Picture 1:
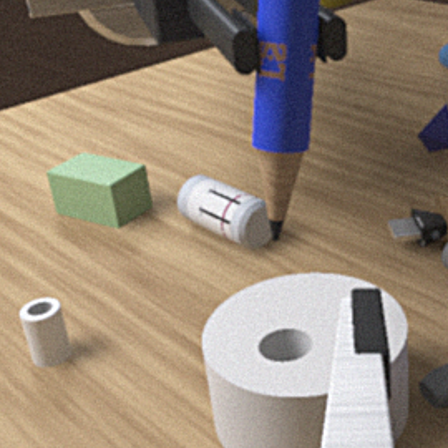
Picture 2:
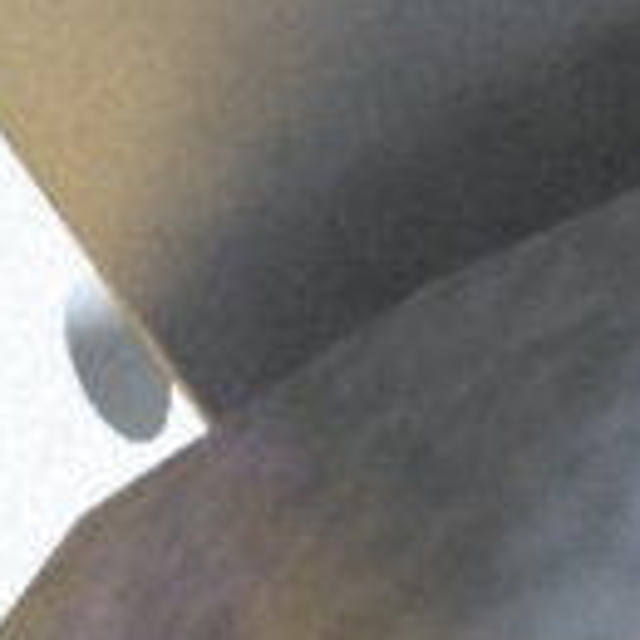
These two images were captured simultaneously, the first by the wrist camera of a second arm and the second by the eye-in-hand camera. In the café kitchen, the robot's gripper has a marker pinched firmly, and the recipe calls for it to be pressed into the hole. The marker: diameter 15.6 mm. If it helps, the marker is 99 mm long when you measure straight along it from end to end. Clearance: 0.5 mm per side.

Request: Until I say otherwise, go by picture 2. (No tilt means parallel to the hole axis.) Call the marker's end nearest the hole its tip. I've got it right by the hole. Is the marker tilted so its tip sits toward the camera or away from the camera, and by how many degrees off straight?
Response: Tip away from the camera, 11°
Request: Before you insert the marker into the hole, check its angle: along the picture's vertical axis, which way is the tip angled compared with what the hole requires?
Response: Down
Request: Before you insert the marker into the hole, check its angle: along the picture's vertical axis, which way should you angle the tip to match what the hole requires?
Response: Up
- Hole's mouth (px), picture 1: (285, 344)
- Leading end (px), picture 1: (275, 240)
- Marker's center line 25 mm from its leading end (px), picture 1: (280, 154)
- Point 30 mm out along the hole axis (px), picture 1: (276, 260)
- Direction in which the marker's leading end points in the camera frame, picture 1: [-0.08, 0.95, 0.30]
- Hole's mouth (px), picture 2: (119, 356)
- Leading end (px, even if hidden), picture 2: (466, 192)
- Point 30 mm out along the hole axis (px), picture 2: (400, 225)
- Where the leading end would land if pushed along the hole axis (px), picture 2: (120, 353)
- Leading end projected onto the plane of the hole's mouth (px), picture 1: (286, 345)
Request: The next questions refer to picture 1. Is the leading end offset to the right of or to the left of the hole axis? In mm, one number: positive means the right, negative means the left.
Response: 0.1
